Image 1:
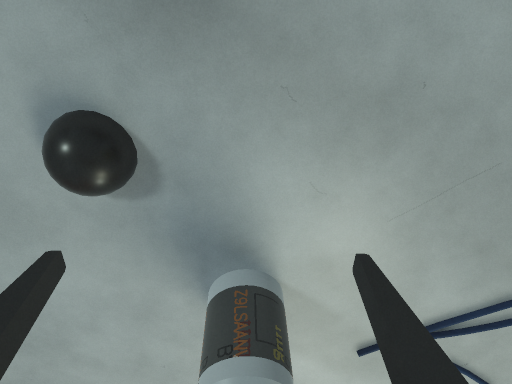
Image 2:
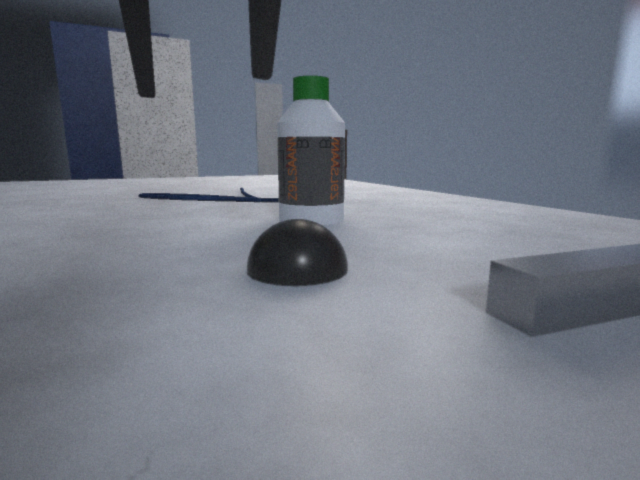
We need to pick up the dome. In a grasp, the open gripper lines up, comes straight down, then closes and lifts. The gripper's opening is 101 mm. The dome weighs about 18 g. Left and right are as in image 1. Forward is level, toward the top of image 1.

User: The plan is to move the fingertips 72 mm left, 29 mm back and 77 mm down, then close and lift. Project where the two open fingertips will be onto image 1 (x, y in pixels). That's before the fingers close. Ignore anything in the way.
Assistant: (6, 208) and (187, 210)

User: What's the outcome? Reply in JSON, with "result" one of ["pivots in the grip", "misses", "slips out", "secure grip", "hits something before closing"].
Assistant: {"result": "misses"}

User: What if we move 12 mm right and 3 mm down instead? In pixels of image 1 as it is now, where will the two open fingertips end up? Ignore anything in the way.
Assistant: (101, 252) and (385, 255)

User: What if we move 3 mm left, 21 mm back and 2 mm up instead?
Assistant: (67, 306) and (338, 307)

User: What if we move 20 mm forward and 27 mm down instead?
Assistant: (80, 170) and (342, 175)

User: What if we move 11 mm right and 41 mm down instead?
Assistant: (127, 195) and (354, 199)

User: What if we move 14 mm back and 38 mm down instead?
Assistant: (108, 225) and (328, 228)

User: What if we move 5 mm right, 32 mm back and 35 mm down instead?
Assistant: (124, 260) and (336, 262)
